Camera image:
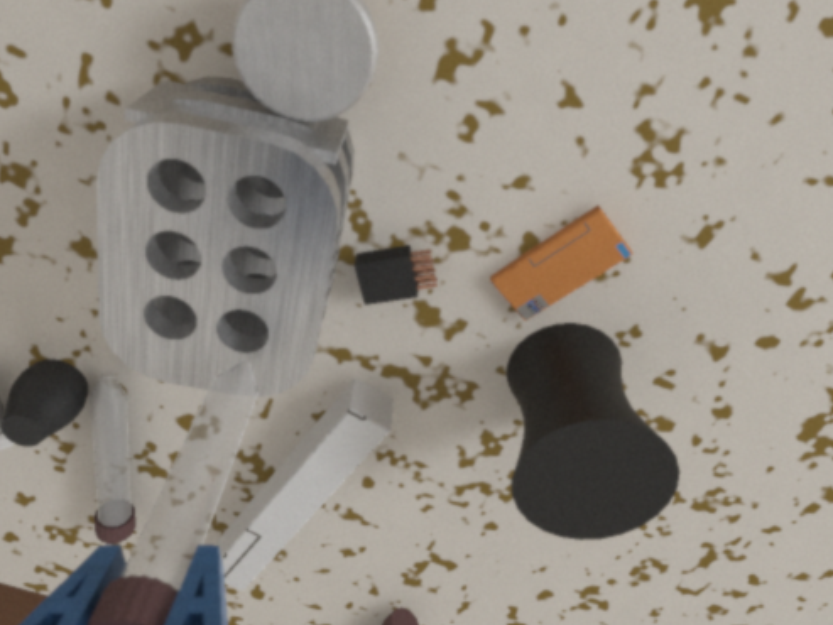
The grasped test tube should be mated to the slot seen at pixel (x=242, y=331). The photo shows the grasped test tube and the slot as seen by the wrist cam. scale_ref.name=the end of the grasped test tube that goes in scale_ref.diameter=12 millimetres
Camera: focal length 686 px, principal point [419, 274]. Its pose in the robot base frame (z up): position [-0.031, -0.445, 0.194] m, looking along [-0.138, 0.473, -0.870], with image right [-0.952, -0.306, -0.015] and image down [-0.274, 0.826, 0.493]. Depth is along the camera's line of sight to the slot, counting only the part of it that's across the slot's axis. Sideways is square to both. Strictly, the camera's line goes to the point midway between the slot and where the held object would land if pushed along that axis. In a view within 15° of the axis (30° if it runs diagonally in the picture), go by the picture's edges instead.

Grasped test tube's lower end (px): [244, 365]
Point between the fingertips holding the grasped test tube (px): [162, 556]
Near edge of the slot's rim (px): [250, 311]
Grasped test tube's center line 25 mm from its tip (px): [218, 428]
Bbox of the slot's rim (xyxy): [216, 309, 269, 352]
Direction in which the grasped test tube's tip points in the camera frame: [0.03, -0.49, 0.87]
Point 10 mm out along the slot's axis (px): [233, 353]
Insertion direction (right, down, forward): [0.02, -0.49, 0.87]
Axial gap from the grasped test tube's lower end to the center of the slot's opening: 3.0 mm
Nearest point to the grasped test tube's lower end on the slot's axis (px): [240, 337]
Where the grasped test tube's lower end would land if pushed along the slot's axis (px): [247, 358]

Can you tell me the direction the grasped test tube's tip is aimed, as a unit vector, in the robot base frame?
[-0.02, -0.01, -1.00]

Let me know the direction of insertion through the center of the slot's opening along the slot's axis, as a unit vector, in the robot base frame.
[0.00, 0.00, -1.00]

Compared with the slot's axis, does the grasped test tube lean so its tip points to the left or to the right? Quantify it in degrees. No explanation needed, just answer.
1° right

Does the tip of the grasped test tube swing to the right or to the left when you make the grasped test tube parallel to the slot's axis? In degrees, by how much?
1° left

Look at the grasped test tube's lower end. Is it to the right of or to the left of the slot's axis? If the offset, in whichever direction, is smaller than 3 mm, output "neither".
Right

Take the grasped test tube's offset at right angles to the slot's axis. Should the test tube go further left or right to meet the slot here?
left

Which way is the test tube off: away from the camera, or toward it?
away

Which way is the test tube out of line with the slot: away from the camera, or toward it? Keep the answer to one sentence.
It is out of line away from the camera.

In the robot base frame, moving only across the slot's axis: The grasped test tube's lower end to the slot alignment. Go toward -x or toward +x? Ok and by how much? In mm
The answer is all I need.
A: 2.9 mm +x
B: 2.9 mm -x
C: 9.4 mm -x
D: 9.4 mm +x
A
